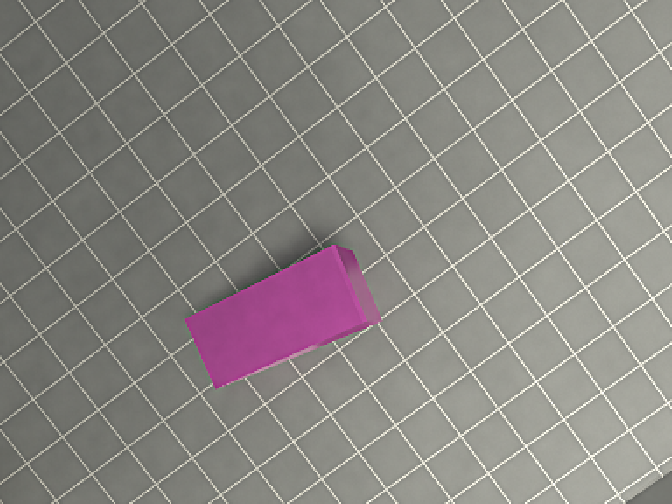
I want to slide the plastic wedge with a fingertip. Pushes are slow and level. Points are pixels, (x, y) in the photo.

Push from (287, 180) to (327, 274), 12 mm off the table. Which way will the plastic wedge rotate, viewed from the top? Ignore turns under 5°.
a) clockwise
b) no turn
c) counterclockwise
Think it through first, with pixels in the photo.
In the photo, it goes mostly down.
The center of mass is at (299, 311).
The push's line passes right of the center of mass.
Pushing down, right of the center of mass, turns it clockwise.
Answer: a
